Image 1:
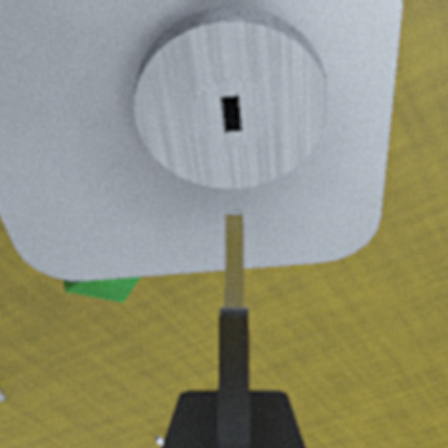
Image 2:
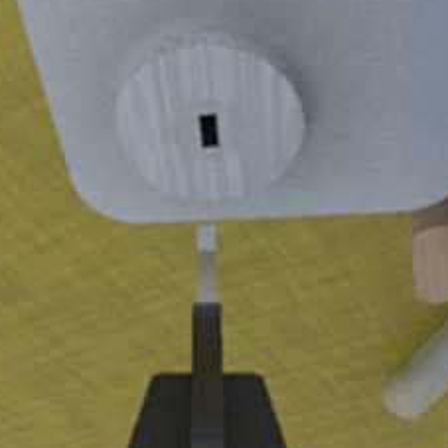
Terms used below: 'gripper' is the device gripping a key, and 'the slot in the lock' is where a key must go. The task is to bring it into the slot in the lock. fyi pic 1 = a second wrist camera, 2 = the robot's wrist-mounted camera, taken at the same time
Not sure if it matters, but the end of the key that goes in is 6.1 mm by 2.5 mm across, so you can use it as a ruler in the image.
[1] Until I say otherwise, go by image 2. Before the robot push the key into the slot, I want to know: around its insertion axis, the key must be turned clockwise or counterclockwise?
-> Counterclockwise
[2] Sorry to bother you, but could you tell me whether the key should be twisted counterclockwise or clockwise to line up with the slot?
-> Counterclockwise
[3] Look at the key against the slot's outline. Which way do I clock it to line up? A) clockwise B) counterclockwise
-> B
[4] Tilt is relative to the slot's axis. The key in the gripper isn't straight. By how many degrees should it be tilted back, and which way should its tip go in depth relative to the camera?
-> 4°, tip toward the camera
